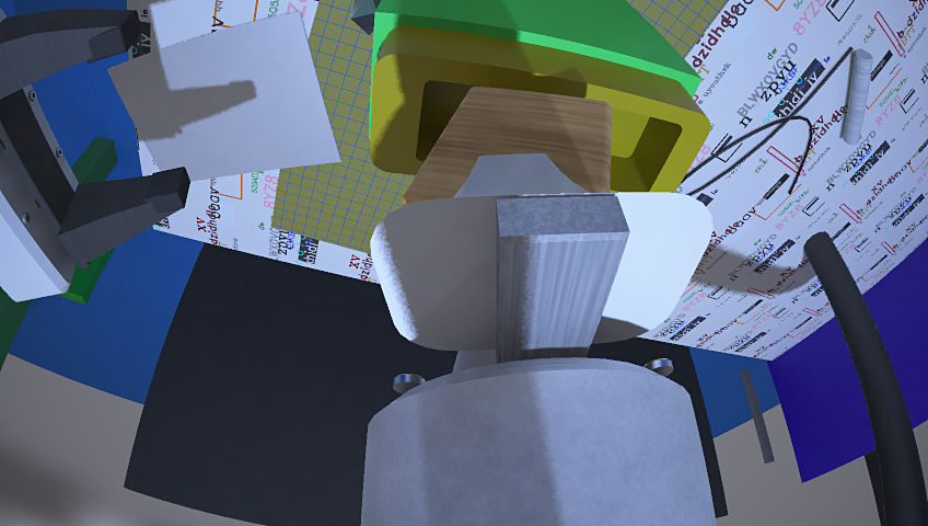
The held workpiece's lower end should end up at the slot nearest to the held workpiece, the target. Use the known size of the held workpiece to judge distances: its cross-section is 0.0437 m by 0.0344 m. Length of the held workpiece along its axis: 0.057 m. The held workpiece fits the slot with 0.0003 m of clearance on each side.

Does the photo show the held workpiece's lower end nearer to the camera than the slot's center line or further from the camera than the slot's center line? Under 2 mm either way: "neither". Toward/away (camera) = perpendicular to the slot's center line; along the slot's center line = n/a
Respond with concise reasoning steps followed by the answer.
Leading end at [537, 139], slot at [480, 129]
Gap along the axis ≈ 17.8 mm
Pushed straight in, it lands at [530, 111]
Its miss has a component of 11.4 px nearer to the camera
Scale that way ≈ 2.34 px/mm
Offset = 11.4 / 2.34 = 4.9 mm
Final answer: nearer
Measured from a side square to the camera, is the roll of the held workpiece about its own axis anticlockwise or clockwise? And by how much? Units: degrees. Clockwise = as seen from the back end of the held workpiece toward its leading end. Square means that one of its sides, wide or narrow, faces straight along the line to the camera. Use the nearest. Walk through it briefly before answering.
Across its leading end, its midline runs from [474, 131] to [602, 148]
Square to the camera, that would run from [475, 121] to [599, 158]
So it's rolled about 11° anticlockwise
Final answer: anticlockwise, 11°
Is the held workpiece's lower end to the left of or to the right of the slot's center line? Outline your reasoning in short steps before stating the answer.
Leading end at [537, 139], slot at [480, 129]
Gap along the axis ≈ 17.8 mm
Pushed straight in, it lands at [530, 111]
Its miss has a component of 52.0 px to the right
Scale that way ≈ 2.81 px/mm
Offset = 52.0 / 2.81 = 18.5 mm
Final answer: right
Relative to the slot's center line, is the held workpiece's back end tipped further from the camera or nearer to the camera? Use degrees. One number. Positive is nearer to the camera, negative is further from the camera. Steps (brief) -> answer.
Leading end at [537, 139]
10 mm back along its center line: [532, 155]
If it were straight, that would be at [541, 157]
The difference has a component of 2.4 px nearer to the camera
At about 2.6 px/mm, that's 2.4 / 2.6 = 0.9 mm
Its back end leans asin(0.9 / 10) = 5° that way, so its leading end points further from the camera
Final answer: 5
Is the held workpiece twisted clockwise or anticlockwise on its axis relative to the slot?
anticlockwise
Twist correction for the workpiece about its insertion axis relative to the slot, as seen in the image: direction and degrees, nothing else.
clockwise 12°
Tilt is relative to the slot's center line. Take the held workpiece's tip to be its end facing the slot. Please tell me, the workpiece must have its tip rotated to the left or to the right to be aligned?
To the left.
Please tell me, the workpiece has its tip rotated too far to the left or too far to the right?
Too far to the right.
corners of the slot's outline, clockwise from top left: [424, 79], [552, 98], [527, 174], [415, 160]
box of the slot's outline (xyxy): [415, 79, 552, 174]
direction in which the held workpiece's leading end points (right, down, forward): [0.27, -0.72, 0.64]
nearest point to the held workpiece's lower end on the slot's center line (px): [483, 159]
